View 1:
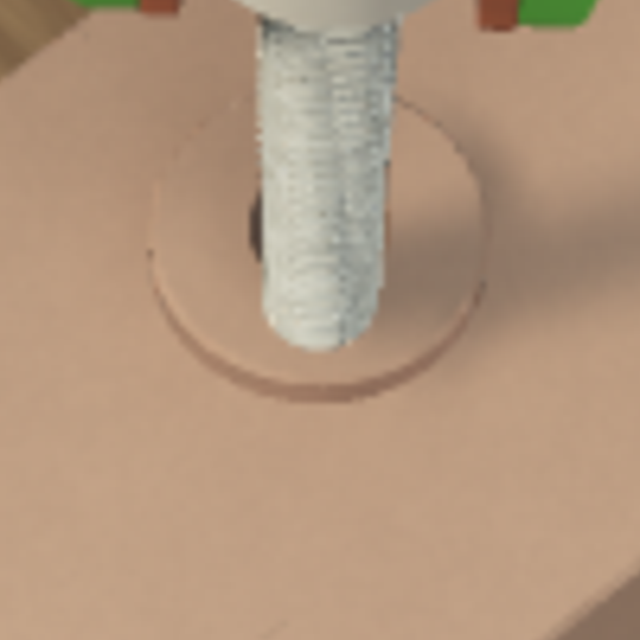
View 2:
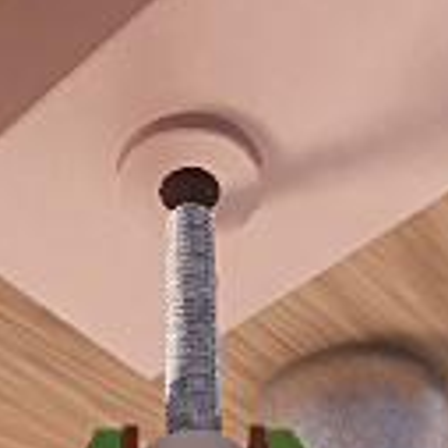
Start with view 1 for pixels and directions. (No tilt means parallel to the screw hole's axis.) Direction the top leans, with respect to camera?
Away from the camera.
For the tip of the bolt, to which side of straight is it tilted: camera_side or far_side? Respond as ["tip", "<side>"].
["tip", "camera_side"]
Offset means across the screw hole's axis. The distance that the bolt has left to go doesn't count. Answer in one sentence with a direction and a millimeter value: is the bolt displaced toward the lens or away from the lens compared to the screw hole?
It is displaced 4.4 mm toward the lens.
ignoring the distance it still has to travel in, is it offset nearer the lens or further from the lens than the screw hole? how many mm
nearer the lens, 4.4 mm
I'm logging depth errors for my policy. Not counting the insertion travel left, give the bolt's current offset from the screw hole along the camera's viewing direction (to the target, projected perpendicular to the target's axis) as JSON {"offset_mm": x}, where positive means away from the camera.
{"offset_mm": -4.4}
